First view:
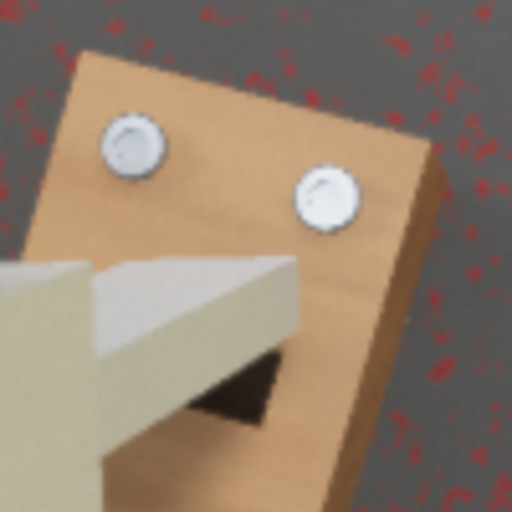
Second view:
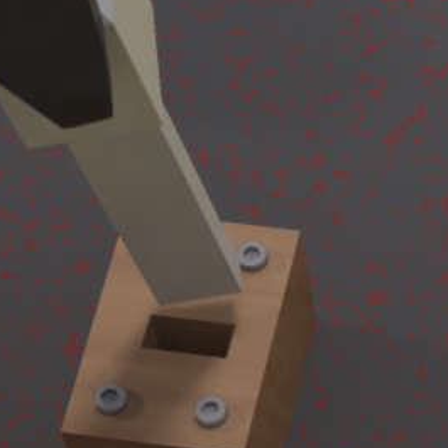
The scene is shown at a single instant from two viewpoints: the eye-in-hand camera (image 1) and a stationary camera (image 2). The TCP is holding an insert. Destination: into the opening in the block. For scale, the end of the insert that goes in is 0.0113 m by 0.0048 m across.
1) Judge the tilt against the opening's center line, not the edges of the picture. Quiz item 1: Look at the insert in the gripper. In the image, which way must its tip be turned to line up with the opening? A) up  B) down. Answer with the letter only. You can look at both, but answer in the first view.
B

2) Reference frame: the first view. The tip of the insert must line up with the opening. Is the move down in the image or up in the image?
Down

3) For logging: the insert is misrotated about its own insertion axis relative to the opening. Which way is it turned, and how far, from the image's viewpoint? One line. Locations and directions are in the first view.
counterclockwise 17 degrees

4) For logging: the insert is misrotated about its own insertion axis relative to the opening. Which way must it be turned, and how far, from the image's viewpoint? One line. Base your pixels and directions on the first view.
clockwise 17 degrees

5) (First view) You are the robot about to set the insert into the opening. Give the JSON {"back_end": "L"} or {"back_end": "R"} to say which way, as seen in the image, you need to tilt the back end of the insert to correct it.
{"back_end": "R"}

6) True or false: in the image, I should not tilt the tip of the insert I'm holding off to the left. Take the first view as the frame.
False
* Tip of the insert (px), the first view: (214, 294)
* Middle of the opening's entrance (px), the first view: (189, 367)
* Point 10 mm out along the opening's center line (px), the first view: (167, 360)
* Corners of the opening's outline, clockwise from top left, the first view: (118, 305), (284, 352), (261, 429), (96, 381)
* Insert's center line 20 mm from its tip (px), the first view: (144, 330)
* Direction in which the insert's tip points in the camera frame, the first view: [0.31, -0.18, 0.93]
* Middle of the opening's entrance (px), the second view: (188, 336)
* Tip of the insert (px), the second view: (199, 282)
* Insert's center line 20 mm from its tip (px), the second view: (167, 223)
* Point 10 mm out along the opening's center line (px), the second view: (178, 296)
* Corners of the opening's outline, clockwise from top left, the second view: (150, 314), (235, 324), (226, 358), (140, 347)
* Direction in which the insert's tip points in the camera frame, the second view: [0.07, 0.40, 0.91]
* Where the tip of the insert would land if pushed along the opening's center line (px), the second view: (204, 306)
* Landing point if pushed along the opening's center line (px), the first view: (225, 300)

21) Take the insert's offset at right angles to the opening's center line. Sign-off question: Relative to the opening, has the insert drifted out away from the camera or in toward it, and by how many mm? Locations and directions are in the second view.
Out away from the camera, 4.1 mm

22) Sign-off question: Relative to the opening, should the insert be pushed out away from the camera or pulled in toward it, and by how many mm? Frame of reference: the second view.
In toward the camera, 4.1 mm
